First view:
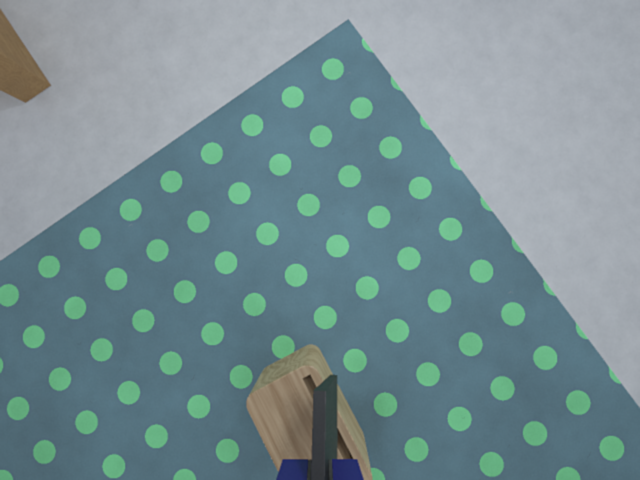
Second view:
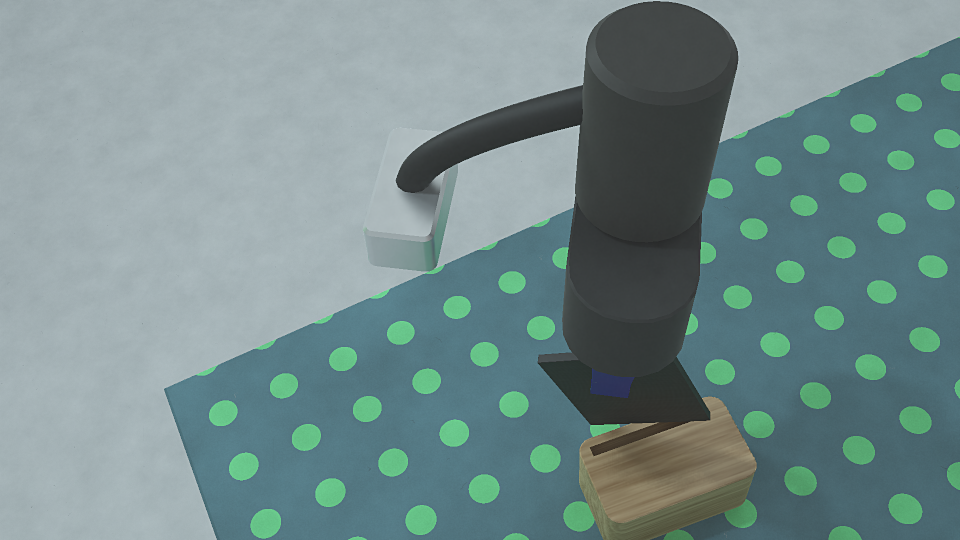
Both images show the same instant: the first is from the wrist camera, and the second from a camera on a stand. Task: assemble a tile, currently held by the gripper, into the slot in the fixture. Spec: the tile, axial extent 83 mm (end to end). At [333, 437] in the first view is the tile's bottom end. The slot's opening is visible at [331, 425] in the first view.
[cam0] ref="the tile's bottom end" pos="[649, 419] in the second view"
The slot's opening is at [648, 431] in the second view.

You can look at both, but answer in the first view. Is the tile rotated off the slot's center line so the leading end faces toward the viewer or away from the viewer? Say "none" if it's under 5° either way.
Away

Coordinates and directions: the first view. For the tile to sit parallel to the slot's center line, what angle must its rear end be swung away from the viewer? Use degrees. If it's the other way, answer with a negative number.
19.5

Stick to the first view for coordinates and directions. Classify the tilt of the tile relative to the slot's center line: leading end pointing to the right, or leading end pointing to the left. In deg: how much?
Right, 4.4°

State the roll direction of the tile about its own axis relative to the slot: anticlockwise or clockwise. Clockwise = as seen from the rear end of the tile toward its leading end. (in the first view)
Clockwise

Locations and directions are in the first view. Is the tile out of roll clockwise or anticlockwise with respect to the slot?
Clockwise
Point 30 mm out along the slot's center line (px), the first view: [332, 459]
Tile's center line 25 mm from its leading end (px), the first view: [330, 451]
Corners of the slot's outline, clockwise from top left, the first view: [302, 378], [310, 374], [360, 472], [352, 477]
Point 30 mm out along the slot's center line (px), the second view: [651, 406]
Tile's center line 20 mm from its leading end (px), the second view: [638, 404]
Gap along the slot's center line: 12.6 mm
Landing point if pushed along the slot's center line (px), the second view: [648, 429]
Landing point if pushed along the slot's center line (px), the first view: [333, 424]

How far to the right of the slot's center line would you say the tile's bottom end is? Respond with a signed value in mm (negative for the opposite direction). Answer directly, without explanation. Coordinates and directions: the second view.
-0.4

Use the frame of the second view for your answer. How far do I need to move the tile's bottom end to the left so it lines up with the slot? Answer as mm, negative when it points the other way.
-0.4
